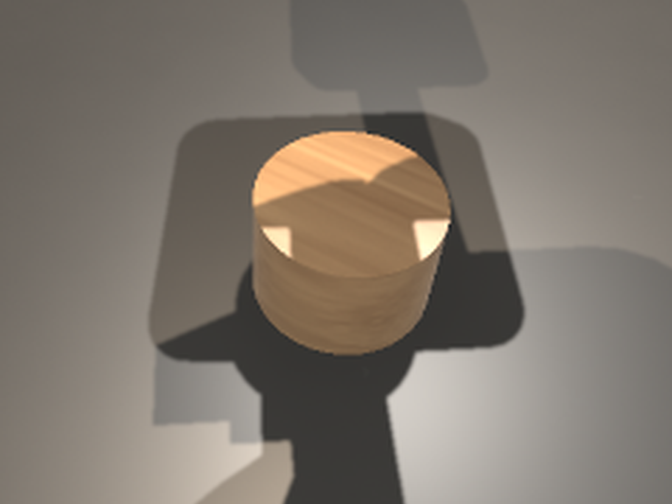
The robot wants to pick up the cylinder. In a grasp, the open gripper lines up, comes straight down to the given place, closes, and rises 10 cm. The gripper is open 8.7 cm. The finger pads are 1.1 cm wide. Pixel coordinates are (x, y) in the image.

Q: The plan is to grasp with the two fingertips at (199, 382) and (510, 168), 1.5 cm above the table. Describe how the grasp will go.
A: It's held firmly, and lifts cleanly.
